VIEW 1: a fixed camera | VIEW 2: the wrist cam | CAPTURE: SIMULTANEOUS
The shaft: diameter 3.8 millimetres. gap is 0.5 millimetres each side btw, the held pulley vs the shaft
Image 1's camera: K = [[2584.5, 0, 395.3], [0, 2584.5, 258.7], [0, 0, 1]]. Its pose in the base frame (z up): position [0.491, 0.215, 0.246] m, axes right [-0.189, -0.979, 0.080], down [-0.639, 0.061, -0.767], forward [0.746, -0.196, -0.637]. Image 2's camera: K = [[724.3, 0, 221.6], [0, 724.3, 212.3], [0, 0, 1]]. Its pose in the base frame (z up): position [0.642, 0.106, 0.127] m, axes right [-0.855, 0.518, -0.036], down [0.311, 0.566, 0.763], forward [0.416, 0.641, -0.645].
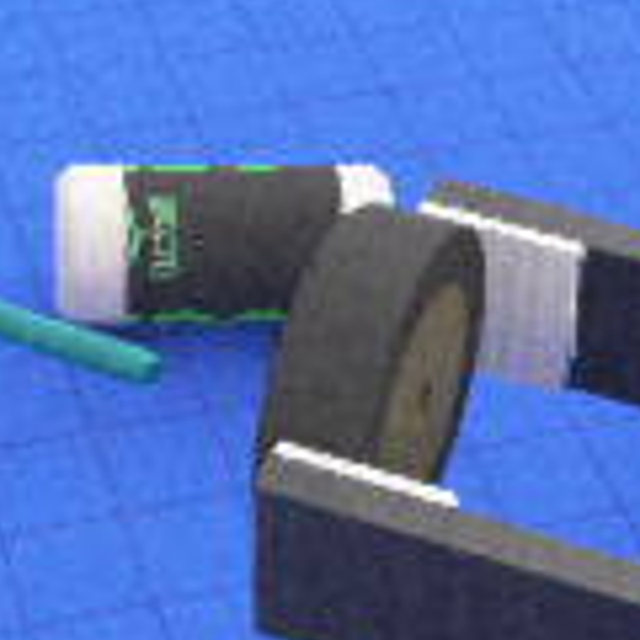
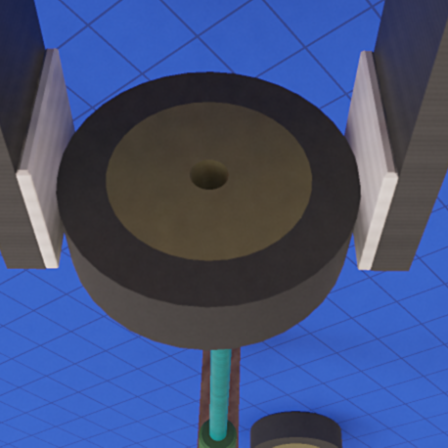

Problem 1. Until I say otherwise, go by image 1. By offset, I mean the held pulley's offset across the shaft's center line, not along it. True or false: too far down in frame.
False
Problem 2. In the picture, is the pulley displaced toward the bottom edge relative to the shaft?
No
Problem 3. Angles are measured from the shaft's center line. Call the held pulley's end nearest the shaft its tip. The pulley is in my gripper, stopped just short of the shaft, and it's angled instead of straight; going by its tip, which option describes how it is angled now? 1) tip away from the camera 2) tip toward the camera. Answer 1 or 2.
1
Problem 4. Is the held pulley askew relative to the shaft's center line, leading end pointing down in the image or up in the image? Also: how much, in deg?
2 degrees down
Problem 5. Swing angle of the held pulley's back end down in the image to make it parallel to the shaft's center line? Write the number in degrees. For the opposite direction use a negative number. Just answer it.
2
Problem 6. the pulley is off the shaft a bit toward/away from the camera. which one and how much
toward, 2 mm
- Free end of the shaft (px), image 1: (156, 373)
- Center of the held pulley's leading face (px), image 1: (322, 375)
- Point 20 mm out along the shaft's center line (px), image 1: (330, 430)
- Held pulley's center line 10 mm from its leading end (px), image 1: (411, 400)
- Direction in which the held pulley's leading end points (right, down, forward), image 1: [-0.93, -0.25, 0.27]
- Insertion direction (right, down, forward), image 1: [-0.93, -0.29, 0.23]
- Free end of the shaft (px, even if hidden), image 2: (224, 273)
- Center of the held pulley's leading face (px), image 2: (208, 227)
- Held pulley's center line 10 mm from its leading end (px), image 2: (209, 181)
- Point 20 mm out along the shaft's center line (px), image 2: (227, 190)
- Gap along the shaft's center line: 18 mm
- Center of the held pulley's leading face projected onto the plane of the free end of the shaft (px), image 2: (208, 298)
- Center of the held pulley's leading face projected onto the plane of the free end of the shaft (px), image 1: (167, 325)
